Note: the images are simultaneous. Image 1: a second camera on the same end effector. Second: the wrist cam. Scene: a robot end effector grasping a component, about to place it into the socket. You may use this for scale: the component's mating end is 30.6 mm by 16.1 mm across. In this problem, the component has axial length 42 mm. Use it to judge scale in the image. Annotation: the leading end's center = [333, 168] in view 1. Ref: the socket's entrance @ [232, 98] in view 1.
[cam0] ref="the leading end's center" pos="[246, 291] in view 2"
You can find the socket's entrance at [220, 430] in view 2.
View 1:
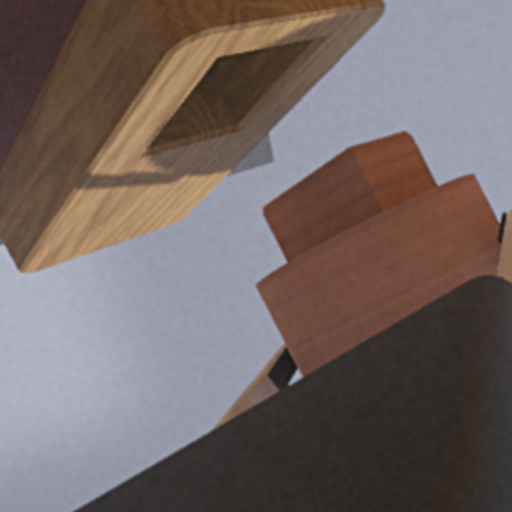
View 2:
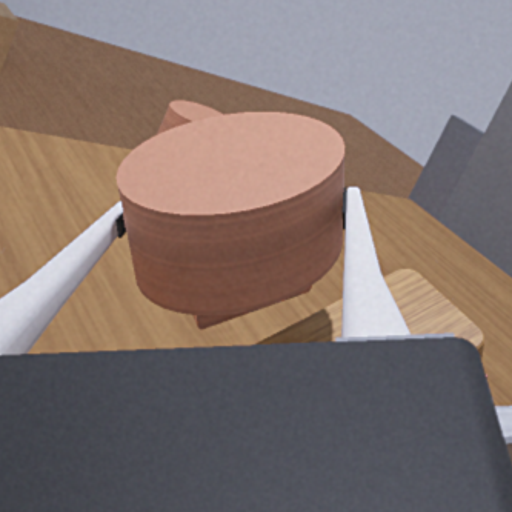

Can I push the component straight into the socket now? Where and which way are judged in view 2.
Not yet. Swing the component's rear end 2 deg to the left, pivoting on its leading end. Twist it 7 deg anticlockwise, as seen from its rear end. Move the component 11.4 mm to the left and 31.3 mm toward the viewer. Then push it straight in.
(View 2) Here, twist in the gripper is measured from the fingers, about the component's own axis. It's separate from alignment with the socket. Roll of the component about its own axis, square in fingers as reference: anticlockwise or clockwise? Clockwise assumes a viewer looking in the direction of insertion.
Anticlockwise
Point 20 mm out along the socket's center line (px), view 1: [293, 210]
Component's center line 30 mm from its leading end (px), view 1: [402, 304]
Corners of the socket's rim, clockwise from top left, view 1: [221, 59], [322, 39], [240, 129], [147, 154]
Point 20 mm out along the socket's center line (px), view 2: [209, 373]
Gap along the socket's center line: 11.0 mm
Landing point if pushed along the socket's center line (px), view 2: [250, 320]
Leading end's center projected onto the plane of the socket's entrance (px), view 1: [306, 119]
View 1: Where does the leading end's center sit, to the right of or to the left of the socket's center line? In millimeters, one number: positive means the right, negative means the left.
9.4
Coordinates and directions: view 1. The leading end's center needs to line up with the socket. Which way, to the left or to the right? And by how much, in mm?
Left, 9.4 mm
